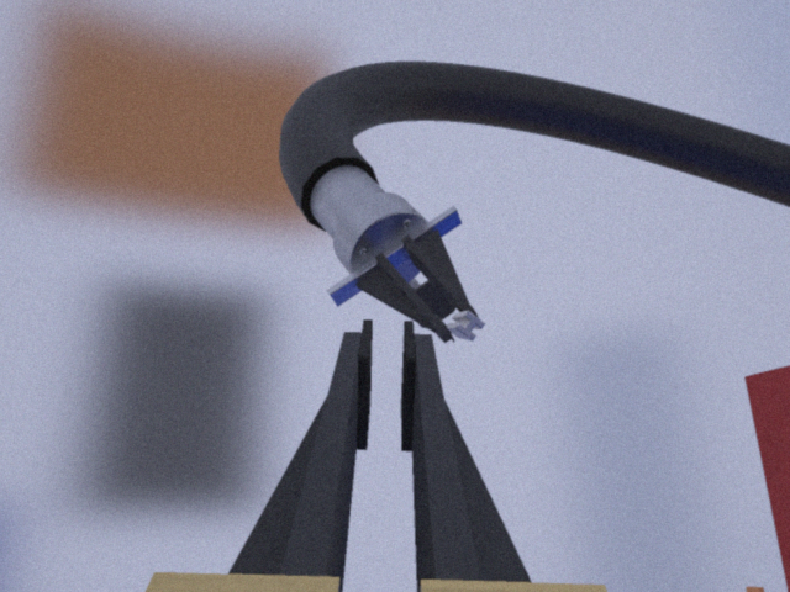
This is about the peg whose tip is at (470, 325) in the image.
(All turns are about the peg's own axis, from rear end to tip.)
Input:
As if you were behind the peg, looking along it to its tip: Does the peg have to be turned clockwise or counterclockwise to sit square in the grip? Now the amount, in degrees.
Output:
19° counterclockwise
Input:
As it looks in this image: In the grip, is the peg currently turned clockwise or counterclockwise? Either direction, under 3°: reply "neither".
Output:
counterclockwise
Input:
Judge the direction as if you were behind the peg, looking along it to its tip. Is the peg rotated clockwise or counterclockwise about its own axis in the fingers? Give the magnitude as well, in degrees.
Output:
19° clockwise
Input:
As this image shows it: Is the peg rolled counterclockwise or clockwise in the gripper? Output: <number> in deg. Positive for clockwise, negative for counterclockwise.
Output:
-19
